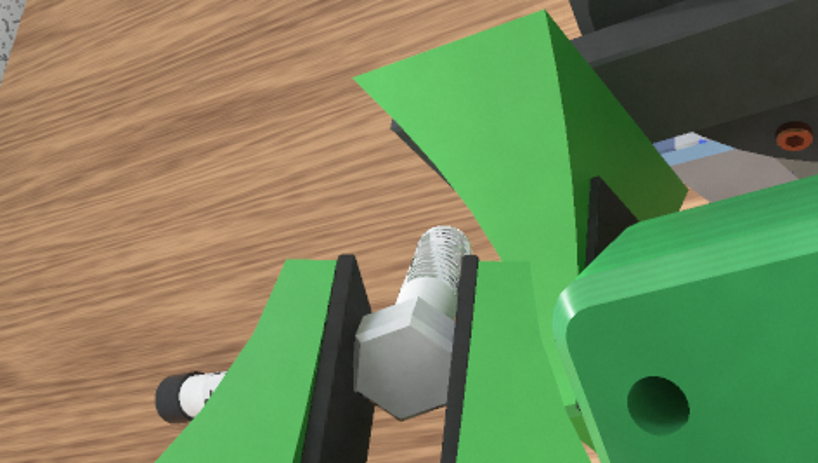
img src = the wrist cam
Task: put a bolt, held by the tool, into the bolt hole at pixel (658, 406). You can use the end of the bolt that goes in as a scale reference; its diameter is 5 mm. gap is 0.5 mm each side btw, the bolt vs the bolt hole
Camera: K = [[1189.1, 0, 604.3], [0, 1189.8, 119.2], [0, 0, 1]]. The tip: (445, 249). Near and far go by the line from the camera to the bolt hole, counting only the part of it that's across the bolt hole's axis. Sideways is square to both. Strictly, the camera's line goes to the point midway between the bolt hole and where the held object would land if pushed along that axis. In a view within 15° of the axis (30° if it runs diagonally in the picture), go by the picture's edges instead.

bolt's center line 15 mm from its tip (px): (418, 331)
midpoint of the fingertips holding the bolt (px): (420, 303)
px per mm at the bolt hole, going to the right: 11.0
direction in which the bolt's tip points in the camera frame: [0.01, -0.32, 0.95]
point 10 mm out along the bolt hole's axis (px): (623, 459)
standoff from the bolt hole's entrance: 5.9 mm
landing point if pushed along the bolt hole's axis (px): (473, 229)
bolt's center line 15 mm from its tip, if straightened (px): (357, 313)
